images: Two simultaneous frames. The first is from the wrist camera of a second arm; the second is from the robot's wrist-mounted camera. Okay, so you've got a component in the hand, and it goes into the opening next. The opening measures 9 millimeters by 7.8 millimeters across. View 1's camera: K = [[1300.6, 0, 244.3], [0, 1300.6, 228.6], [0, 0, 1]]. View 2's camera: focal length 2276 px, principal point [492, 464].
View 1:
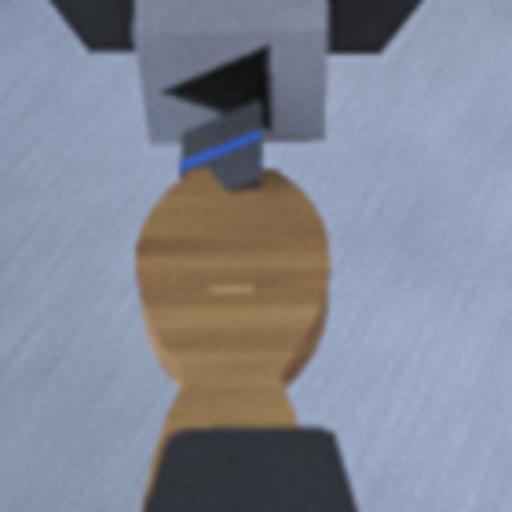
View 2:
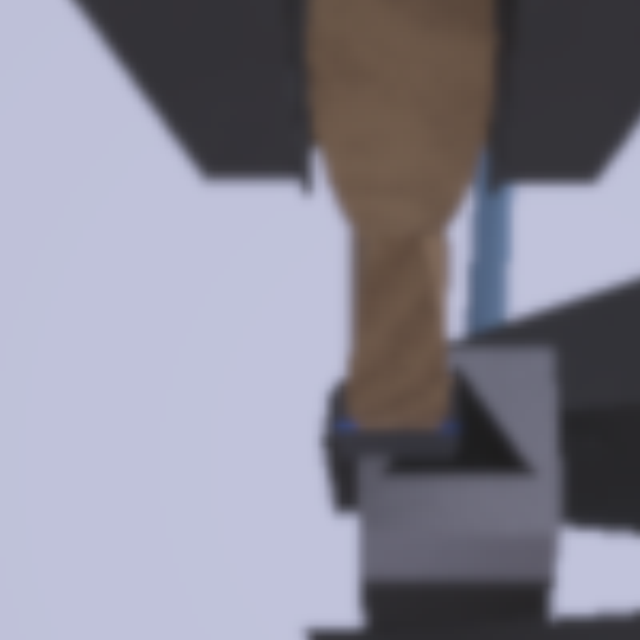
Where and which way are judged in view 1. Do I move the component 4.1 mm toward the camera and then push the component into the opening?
Yes. It's already straight, so go ahead.

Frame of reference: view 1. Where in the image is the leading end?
[235, 130]

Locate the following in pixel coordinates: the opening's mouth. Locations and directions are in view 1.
[234, 90]

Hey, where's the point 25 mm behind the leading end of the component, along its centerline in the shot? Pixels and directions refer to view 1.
[233, 398]

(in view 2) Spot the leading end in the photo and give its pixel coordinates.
[397, 429]

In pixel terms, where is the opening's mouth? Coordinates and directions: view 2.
[458, 437]

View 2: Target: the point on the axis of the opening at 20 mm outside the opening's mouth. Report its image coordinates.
[466, 249]

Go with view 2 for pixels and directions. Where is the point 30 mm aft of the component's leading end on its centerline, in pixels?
[400, 127]

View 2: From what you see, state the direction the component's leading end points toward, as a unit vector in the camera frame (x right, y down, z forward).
[-0.04, 0.54, 0.84]

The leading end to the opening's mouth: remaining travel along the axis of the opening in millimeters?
0.8 mm

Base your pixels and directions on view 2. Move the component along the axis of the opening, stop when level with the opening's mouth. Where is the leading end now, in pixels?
[397, 436]

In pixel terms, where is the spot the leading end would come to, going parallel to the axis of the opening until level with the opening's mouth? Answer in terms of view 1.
[235, 123]

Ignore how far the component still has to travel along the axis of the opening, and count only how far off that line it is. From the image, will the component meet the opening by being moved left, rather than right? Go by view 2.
No

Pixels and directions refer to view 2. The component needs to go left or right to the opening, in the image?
Right
